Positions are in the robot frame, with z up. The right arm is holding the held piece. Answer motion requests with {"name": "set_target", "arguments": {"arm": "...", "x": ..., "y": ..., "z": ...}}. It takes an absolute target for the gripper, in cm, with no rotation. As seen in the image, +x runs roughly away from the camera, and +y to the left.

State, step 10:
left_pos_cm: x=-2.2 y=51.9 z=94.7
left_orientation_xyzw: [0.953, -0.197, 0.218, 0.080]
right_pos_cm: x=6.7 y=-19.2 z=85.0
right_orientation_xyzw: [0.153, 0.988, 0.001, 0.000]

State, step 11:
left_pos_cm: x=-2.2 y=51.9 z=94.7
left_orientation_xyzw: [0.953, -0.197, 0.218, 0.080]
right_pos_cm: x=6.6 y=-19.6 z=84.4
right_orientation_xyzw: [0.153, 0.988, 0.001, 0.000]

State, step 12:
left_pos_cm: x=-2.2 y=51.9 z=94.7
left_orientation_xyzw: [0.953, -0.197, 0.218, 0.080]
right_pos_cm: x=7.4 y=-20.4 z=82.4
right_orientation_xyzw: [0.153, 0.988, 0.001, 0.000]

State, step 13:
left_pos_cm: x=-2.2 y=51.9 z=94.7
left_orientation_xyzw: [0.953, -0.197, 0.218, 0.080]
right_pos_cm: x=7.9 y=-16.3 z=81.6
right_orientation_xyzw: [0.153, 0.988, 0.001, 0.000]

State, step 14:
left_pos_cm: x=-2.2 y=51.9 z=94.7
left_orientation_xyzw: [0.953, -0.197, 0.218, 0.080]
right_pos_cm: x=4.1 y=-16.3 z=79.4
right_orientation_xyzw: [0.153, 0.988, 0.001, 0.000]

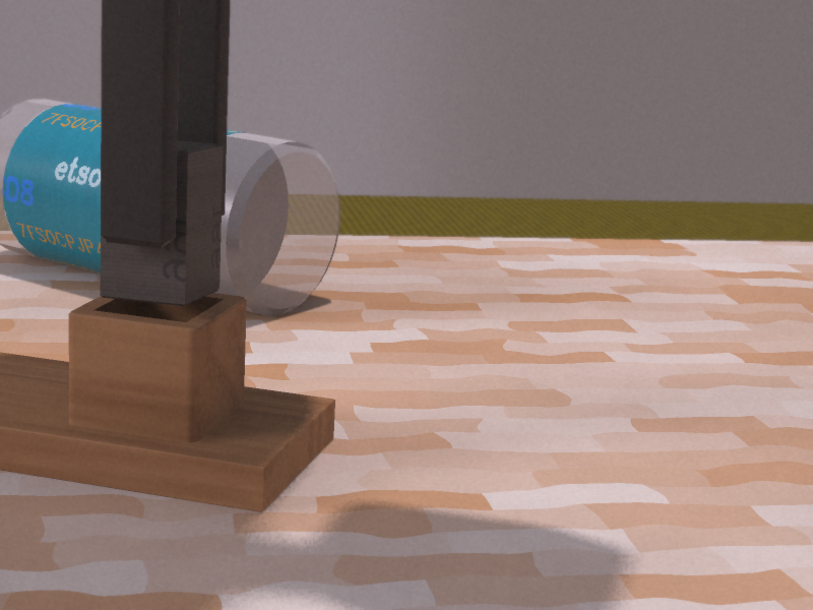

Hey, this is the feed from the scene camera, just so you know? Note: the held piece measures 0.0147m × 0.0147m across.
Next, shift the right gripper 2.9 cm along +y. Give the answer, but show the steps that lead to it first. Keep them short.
Now at x=4.1 y=-16.3 z=79.4
Move by x=0.0 y=2.9 z=0.0
x: 4.1 + 0.0 = 4.1
y: -16.3 + 2.9 = -13.4
z: 79.4 + 0.0 = 79.4
Answer: {"name": "set_target", "arguments": {"arm": "right", "x": 4.1, "y": -13.4, "z": 79.4}}
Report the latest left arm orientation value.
[0.953, -0.197, 0.218, 0.080]
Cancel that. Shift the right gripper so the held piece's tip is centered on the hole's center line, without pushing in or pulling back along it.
{"name": "set_target", "arguments": {"arm": "right", "x": 4.1, "y": -16.3, "z": 79.4}}
